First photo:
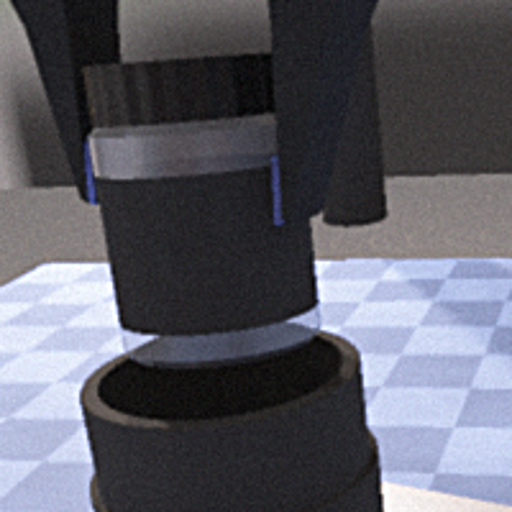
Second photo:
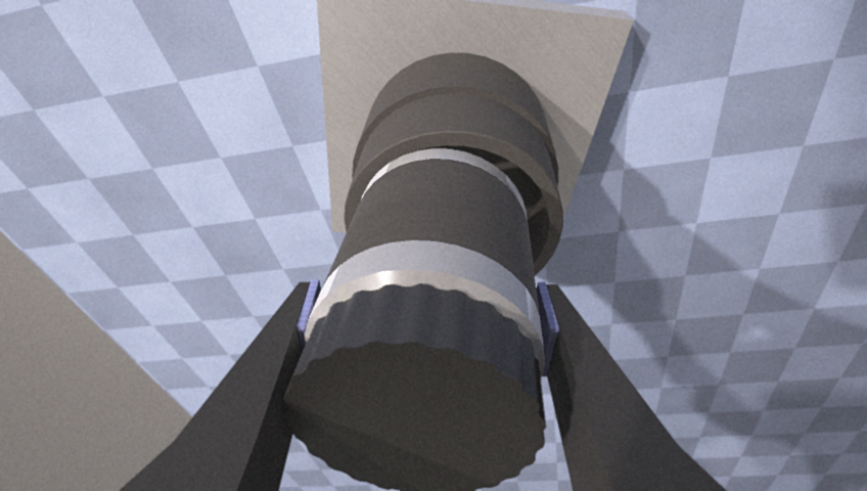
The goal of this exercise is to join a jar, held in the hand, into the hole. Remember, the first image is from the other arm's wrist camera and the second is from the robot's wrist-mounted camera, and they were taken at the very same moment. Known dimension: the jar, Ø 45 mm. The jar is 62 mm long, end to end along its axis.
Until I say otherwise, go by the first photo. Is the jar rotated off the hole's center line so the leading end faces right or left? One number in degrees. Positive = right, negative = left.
-1

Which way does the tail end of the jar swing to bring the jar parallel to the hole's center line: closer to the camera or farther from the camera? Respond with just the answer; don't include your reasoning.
closer

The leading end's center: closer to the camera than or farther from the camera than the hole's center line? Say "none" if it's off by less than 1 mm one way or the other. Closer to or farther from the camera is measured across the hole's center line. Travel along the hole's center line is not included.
farther

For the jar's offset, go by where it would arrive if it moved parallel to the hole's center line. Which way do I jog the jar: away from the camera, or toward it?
toward

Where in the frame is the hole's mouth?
(222, 370)

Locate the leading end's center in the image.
(224, 342)

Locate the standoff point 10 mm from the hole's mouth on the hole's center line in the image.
(215, 328)

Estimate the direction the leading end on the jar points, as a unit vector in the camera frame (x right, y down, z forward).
[0.07, 0.95, 0.30]

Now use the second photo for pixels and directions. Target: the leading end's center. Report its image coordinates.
(442, 222)

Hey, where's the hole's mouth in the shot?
(452, 231)

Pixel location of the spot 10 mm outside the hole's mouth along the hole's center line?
(451, 254)

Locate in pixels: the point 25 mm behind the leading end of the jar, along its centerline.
(433, 282)

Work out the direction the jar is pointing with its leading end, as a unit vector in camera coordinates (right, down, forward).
[0.09, -0.59, 0.80]

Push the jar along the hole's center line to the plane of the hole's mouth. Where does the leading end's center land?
(443, 213)

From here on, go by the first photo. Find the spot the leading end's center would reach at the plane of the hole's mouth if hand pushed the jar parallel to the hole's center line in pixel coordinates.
(227, 359)
